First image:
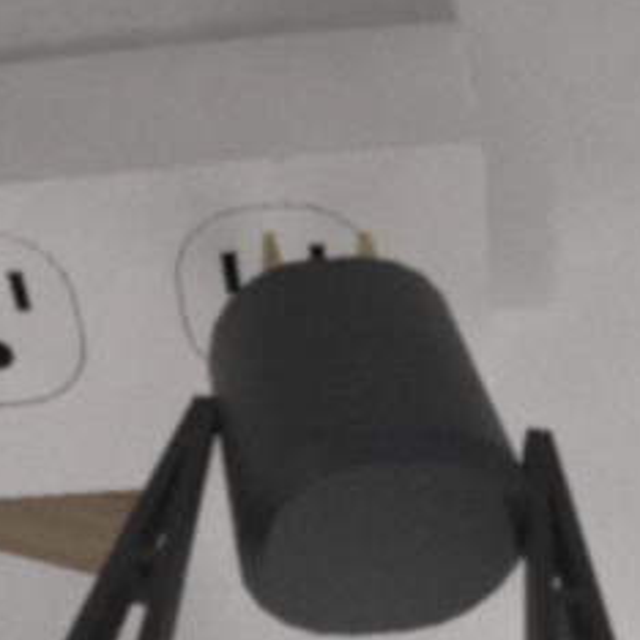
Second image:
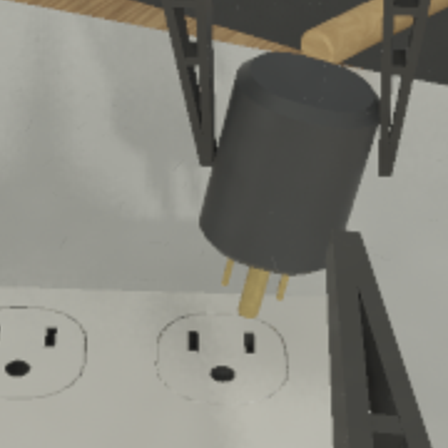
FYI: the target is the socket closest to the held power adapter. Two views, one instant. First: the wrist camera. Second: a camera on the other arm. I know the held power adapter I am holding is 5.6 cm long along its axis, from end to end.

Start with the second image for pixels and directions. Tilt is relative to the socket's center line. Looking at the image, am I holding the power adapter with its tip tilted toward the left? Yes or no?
Yes
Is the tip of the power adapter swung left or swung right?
It's swung left.
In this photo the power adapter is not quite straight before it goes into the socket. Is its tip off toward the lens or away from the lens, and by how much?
Toward the lens, 3°
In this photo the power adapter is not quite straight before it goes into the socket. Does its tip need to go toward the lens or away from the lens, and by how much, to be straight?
Away from the lens, 3°
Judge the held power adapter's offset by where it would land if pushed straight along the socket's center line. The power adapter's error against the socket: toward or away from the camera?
Away
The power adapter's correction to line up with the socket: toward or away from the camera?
Toward
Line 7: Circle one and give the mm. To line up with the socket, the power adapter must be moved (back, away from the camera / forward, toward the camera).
Forward, toward the camera, 8.7 mm
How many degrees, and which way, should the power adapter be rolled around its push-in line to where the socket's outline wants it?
9° counterclockwise.
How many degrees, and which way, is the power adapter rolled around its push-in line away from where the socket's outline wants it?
9° clockwise.
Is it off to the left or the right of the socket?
right
